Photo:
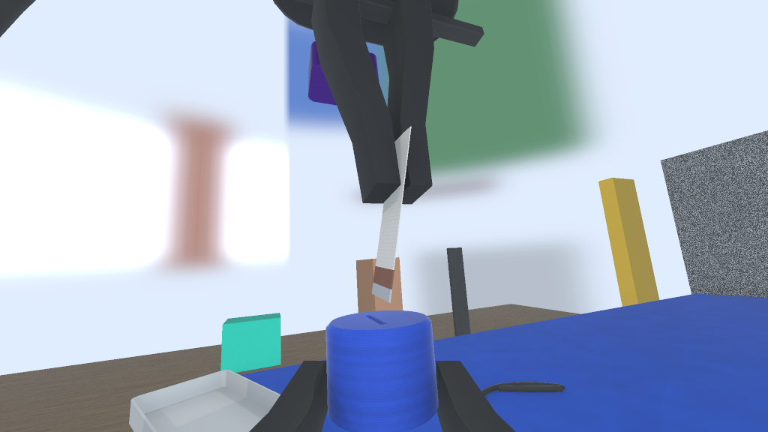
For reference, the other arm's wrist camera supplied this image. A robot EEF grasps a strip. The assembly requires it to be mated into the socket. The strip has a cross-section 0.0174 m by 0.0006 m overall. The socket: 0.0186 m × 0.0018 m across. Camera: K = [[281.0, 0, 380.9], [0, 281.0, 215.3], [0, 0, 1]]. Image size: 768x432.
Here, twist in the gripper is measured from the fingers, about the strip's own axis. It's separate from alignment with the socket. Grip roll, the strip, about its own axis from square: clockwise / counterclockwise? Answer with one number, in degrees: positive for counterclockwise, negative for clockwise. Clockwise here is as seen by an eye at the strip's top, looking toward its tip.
0
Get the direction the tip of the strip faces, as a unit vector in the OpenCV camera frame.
[-0.13, 0.98, -0.15]
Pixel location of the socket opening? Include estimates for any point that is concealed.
[375, 319]
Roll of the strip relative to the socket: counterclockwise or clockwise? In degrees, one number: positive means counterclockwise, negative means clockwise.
+1
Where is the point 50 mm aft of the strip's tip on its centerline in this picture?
[397, 157]
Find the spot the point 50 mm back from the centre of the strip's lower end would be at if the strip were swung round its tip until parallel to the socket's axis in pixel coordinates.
[372, 157]
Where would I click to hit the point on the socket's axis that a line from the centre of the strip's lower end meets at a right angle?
[373, 295]
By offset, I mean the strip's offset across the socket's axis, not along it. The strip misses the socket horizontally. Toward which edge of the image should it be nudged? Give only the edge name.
left
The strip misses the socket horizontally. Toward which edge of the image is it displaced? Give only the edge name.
right
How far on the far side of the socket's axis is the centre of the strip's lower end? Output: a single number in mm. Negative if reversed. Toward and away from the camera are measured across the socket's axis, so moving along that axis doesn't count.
-9.2
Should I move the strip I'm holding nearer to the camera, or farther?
I should move it farther.
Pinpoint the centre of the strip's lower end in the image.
[380, 297]
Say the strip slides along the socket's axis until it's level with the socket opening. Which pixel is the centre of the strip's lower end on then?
[381, 324]
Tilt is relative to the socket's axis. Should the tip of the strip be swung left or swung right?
It should be swung right.
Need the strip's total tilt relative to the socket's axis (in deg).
11 degrees
